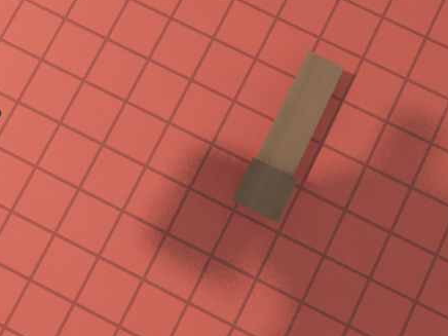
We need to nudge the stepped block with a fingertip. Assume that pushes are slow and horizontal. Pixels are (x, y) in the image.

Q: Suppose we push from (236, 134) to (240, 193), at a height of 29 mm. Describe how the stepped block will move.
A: It slides, and turns counterclockwise by about 10° (seen from above).
